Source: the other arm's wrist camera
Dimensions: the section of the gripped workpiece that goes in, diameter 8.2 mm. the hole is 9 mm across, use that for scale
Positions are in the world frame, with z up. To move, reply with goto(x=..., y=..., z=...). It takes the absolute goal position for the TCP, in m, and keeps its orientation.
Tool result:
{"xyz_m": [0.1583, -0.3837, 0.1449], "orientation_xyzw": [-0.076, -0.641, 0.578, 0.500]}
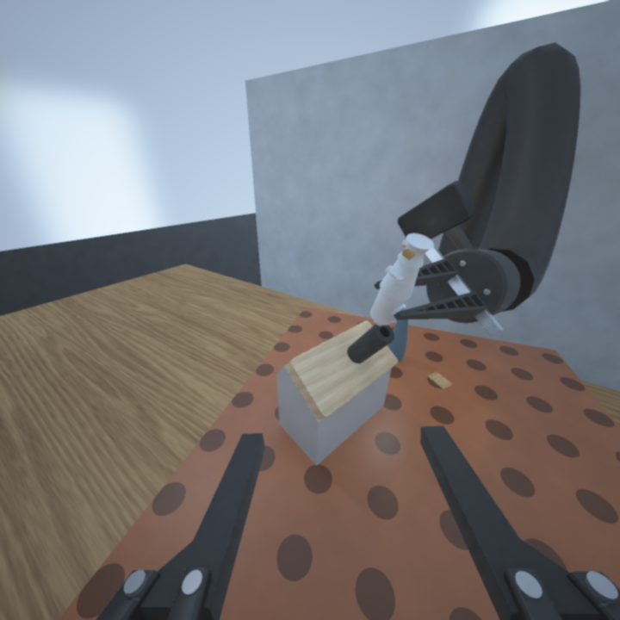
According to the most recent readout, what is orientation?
[-0.076, -0.641, 0.578, 0.500]
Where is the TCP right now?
[0.1583, -0.3837, 0.1449]
